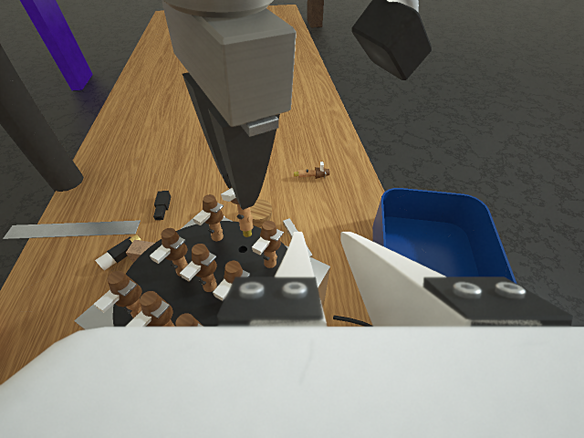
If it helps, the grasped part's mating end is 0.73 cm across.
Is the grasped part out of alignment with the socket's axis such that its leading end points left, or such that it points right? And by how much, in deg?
right, 1 degree
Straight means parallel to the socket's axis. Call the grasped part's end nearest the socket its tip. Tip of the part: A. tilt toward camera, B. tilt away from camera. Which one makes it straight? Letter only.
B
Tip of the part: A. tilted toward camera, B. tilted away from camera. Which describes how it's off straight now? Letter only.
A
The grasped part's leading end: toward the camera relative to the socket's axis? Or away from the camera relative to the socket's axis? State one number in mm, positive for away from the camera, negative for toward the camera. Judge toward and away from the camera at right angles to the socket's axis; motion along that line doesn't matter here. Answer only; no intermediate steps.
-5
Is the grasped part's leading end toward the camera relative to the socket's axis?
yes
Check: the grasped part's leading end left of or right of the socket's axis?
right
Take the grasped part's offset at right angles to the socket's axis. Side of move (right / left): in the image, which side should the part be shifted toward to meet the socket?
Left
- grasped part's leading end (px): (247, 234)
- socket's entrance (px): (242, 249)
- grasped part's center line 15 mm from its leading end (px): (245, 220)
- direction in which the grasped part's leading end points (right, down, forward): [0.05, 0.87, 0.50]
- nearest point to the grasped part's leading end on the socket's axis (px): (240, 231)
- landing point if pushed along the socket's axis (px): (249, 253)
